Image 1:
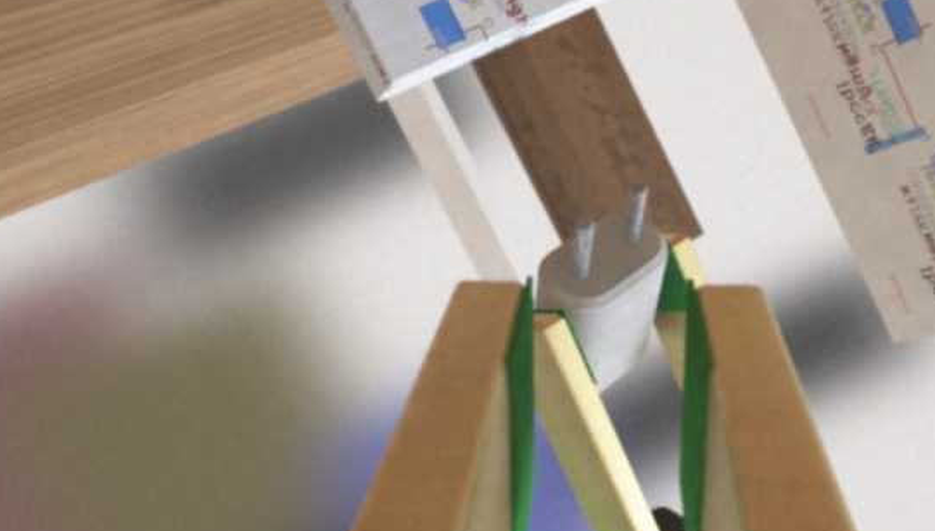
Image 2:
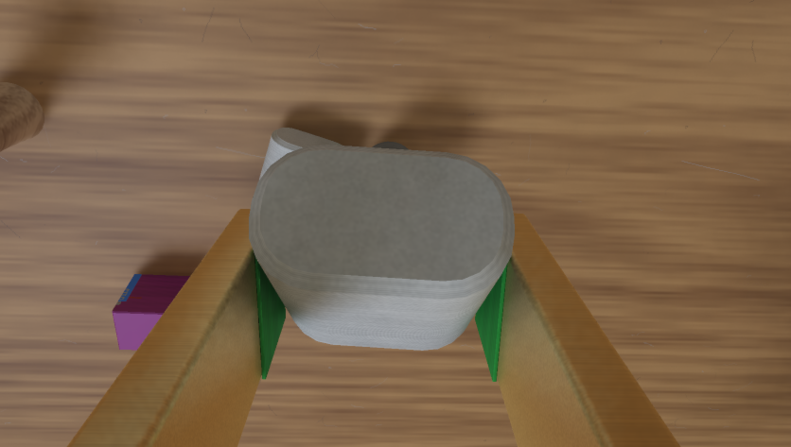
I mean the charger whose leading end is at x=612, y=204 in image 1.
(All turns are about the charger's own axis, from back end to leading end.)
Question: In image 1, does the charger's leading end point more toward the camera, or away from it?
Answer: Toward

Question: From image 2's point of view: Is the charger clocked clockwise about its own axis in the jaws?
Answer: Yes
